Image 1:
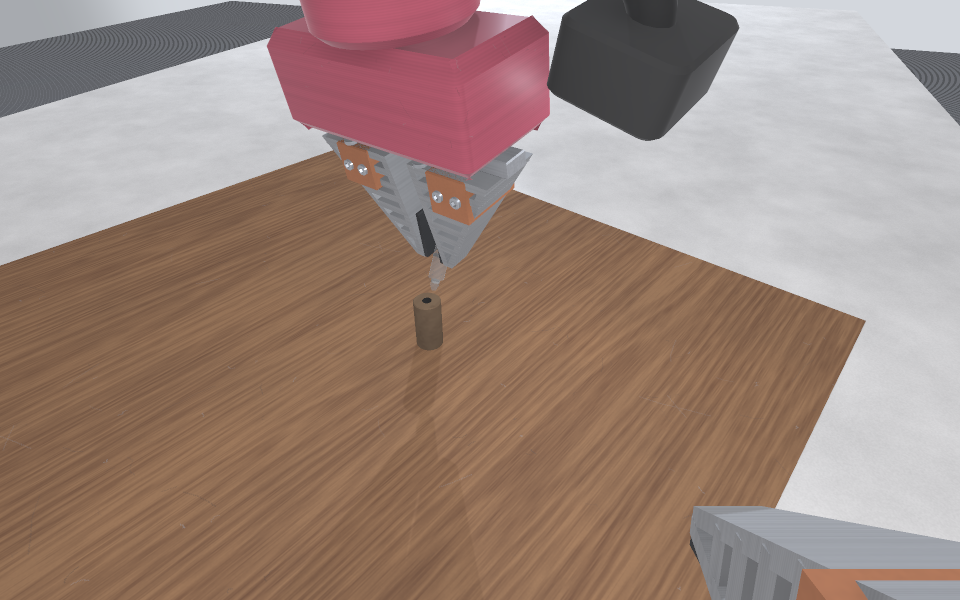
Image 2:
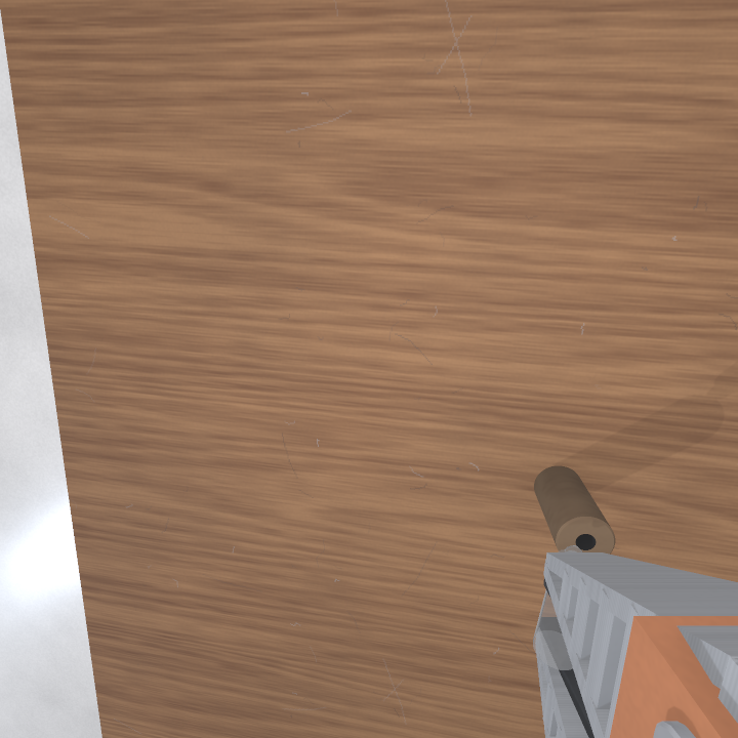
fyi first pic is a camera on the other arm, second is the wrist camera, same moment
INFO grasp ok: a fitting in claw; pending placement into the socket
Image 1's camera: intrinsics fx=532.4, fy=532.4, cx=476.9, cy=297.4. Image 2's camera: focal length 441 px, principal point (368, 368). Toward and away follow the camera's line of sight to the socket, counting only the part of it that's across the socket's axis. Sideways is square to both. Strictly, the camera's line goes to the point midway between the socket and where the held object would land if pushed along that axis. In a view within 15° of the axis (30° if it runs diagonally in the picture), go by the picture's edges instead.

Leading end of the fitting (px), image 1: (433, 289)
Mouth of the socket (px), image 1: (426, 300)
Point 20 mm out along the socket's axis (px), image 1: (424, 262)
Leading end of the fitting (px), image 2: (575, 549)
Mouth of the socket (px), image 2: (585, 542)
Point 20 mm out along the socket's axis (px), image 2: (621, 612)
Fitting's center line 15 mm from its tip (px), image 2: (566, 593)
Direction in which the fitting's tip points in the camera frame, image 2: [0.50, -0.20, 0.84]
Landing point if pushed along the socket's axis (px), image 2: (569, 536)
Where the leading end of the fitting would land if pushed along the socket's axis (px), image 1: (433, 297)

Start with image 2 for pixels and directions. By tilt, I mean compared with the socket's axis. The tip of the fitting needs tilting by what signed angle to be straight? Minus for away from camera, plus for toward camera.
+12°

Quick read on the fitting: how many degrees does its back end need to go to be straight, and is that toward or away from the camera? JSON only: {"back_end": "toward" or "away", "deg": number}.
{"back_end": "away", "deg": 12}

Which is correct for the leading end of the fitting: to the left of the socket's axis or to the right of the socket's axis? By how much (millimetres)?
Left, 2.6 mm

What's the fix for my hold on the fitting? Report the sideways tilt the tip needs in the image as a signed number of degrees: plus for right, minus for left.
-18°

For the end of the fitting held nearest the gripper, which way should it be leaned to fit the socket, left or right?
right

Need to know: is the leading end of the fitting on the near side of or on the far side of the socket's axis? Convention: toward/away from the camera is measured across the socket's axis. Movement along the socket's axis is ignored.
Near side

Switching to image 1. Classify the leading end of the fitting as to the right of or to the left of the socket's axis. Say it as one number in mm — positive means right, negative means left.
+3.2

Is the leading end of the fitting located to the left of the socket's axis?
No
